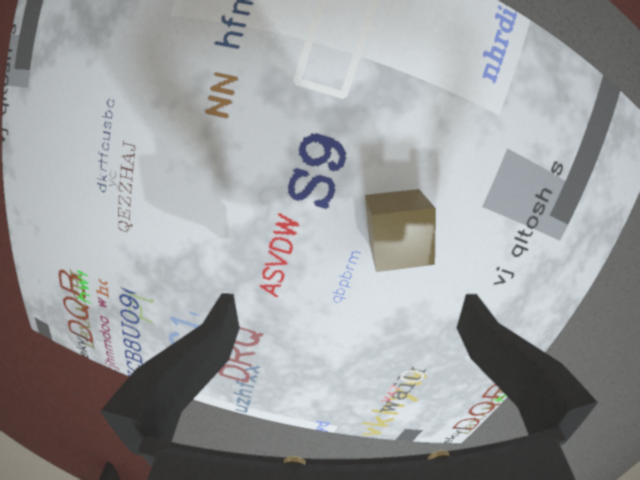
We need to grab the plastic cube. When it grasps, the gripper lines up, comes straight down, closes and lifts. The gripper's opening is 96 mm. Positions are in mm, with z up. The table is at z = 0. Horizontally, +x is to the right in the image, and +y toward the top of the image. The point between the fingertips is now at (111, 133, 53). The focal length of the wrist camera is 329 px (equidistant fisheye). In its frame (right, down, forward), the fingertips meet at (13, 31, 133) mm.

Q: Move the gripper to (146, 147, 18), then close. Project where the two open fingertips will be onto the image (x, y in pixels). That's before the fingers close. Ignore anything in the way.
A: (322, 245) and (503, 246)

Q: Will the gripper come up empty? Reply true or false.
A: false

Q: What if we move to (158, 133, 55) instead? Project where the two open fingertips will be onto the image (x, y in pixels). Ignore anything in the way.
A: (351, 318) and (547, 308)

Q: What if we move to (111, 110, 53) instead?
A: (244, 350) and (449, 350)

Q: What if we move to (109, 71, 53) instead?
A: (252, 399) and (429, 399)

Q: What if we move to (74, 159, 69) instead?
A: (128, 277) and (393, 284)

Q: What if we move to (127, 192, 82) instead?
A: (243, 201) and (570, 210)

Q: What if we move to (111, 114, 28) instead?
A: (252, 312) and (437, 312)

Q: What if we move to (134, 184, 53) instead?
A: (284, 194) and (535, 202)
